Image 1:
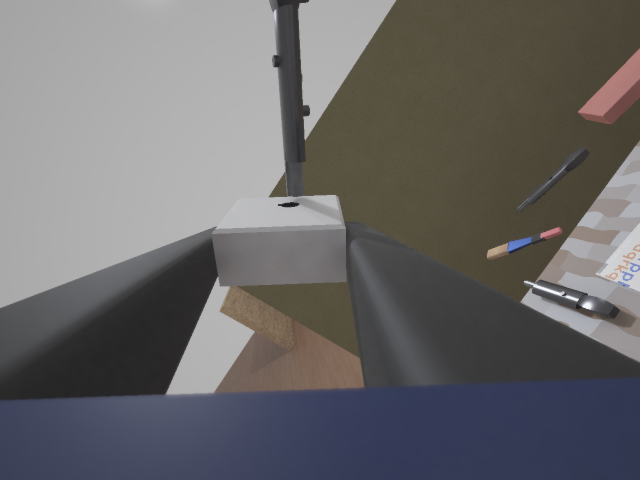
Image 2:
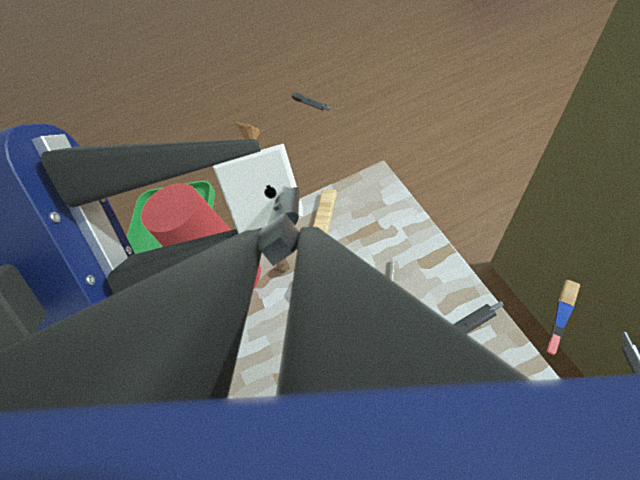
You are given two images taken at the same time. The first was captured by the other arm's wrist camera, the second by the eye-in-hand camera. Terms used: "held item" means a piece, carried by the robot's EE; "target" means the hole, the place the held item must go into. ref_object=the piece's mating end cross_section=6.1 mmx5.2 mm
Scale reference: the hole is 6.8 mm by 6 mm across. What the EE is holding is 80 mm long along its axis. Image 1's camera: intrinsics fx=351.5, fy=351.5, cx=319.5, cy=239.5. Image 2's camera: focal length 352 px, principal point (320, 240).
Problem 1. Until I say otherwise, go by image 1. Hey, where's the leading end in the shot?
(296, 195)
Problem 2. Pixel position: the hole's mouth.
(290, 204)
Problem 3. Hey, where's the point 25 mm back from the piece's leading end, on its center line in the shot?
(292, 120)
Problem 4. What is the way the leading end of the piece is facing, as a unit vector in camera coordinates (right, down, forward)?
[0.04, 0.93, 0.35]
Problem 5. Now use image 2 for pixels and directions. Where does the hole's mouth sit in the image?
(270, 192)
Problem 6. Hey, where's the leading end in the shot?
(288, 191)
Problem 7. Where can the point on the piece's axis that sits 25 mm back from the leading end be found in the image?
(285, 204)
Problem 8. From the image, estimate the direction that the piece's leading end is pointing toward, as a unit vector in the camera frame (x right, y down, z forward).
[-0.04, -0.34, 0.94]
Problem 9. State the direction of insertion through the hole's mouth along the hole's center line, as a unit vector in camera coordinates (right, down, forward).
[-0.04, -0.34, 0.94]
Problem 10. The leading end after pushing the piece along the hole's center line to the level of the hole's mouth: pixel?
(288, 191)
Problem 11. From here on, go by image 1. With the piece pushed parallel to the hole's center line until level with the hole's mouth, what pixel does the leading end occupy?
(297, 197)
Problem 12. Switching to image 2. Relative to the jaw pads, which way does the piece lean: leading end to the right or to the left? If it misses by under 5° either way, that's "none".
none
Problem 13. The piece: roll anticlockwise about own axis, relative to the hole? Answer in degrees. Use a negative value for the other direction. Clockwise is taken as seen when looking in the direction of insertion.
19
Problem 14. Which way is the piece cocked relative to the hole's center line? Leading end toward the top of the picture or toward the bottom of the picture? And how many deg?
0°
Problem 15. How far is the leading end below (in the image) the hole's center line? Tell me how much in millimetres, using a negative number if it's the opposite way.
-1
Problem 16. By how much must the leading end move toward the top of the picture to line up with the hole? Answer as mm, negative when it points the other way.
-1
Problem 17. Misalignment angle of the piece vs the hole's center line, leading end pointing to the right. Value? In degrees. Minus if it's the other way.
0
